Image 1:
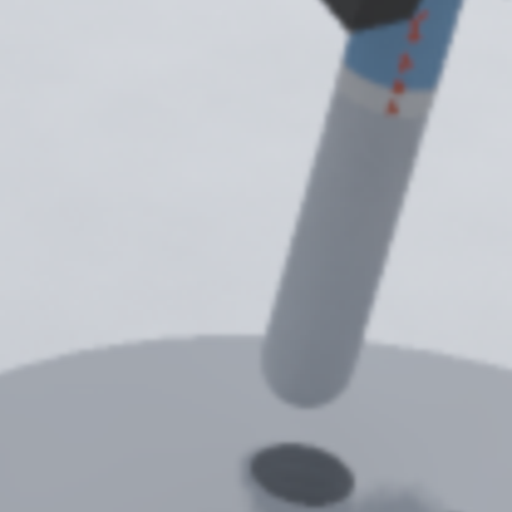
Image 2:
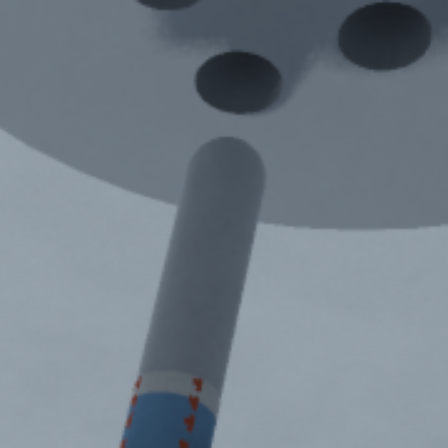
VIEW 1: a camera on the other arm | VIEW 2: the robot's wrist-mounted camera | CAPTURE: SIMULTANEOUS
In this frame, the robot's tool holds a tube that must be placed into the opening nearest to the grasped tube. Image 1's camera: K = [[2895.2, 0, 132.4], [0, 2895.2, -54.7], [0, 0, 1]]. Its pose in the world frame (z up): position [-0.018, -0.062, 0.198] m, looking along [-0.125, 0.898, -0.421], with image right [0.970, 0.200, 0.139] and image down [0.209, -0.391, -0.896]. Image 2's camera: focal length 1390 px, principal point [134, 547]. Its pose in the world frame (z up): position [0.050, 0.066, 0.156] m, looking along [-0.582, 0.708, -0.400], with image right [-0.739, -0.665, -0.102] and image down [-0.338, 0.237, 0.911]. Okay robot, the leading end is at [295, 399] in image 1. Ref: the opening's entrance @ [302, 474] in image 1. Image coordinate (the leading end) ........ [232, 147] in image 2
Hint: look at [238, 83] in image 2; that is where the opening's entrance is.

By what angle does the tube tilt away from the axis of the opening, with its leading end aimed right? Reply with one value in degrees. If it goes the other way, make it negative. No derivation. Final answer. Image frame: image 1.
-4
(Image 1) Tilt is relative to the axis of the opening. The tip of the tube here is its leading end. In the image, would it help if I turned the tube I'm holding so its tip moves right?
Yes
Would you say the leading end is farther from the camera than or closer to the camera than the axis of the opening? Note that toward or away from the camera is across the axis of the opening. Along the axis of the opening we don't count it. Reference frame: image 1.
Farther
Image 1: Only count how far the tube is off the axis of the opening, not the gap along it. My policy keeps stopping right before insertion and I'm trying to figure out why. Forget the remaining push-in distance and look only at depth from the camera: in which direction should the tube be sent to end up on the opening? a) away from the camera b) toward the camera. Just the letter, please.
b
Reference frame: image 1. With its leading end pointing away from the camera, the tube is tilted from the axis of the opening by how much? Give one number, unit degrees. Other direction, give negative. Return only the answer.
-4
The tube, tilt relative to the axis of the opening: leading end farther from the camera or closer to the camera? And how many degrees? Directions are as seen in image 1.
Closer, 4°
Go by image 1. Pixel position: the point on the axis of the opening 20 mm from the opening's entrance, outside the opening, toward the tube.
[341, 279]
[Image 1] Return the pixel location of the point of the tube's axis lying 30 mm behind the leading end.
[383, 93]
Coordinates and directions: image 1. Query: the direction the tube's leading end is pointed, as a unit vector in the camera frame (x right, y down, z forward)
[-0.22, 0.90, 0.36]
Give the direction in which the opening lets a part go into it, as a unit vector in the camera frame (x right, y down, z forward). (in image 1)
[-0.14, 0.90, 0.42]
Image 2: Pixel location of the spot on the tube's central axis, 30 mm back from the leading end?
[177, 394]
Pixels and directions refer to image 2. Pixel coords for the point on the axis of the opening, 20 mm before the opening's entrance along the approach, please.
[224, 242]
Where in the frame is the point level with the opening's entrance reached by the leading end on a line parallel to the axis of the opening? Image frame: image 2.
[236, 102]
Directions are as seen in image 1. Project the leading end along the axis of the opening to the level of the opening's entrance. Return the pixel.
[284, 455]
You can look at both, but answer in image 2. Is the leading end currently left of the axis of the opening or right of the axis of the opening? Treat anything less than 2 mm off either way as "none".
none
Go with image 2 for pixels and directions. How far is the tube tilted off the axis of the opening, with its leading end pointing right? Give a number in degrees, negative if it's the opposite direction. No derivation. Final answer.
+6
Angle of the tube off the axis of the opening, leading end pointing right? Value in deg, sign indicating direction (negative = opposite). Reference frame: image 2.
+6
